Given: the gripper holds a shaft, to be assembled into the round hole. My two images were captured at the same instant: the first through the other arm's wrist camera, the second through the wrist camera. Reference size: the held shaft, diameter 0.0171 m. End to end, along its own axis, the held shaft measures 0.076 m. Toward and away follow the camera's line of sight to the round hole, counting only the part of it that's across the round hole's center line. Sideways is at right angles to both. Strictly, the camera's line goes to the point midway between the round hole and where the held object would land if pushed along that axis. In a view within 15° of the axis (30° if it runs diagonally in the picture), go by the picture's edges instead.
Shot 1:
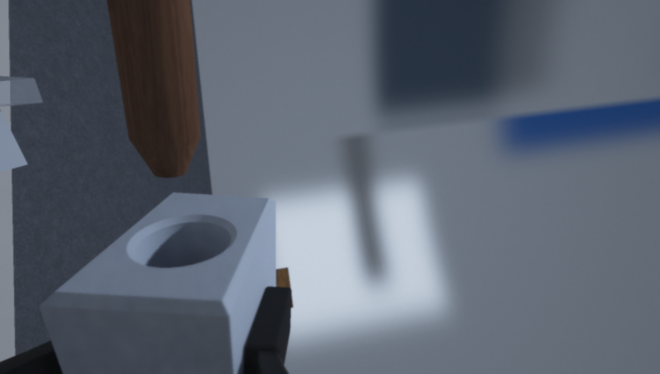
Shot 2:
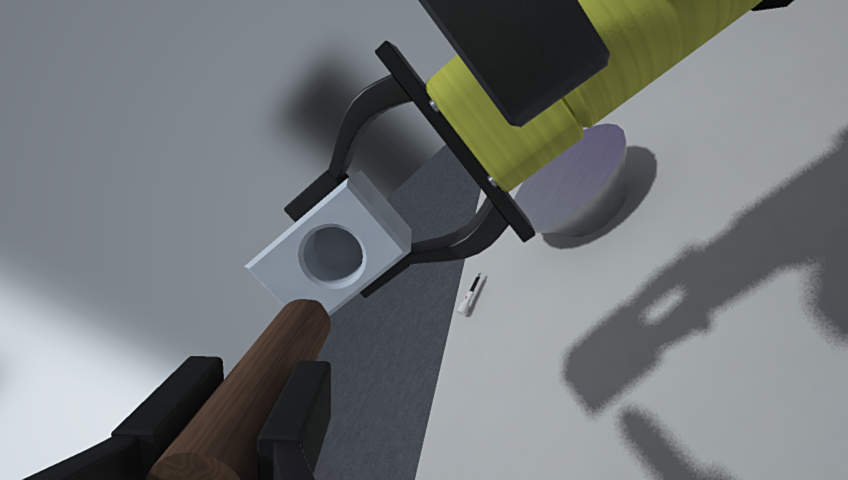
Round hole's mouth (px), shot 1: (185, 237)
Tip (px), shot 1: (170, 172)
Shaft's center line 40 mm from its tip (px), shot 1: (151, 10)
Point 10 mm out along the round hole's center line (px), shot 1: (180, 201)
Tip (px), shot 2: (312, 310)
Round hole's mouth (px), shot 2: (332, 256)
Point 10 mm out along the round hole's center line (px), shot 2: (326, 265)
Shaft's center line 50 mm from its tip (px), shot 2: (256, 398)
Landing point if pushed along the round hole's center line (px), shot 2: (320, 298)
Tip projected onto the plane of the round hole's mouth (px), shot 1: (175, 209)
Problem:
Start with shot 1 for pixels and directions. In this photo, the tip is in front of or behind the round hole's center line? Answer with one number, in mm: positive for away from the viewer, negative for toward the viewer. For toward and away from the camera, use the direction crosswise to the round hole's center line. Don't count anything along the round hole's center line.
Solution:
17
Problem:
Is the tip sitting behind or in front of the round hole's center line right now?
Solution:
Behind
